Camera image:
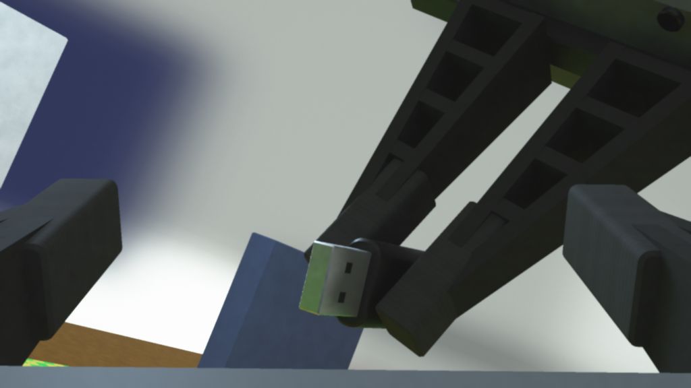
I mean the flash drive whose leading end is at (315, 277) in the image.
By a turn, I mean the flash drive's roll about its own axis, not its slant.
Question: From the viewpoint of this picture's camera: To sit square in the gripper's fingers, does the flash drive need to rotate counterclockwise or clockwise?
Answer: Clockwise
